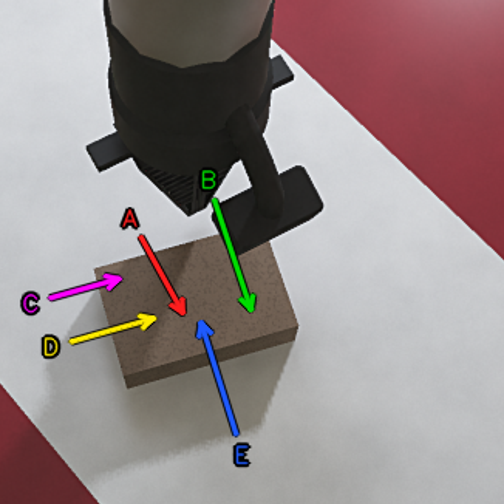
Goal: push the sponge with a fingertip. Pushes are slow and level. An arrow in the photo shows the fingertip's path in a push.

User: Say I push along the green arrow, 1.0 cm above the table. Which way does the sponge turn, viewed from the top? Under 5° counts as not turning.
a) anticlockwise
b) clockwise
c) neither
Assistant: b
